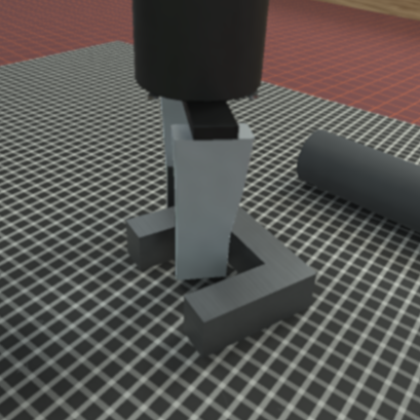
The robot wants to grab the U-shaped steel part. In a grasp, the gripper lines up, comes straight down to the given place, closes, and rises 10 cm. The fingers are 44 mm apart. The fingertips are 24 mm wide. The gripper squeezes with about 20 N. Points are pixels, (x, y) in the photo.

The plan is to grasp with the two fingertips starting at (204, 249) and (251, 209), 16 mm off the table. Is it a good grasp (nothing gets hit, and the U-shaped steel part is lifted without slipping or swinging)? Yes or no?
Yes
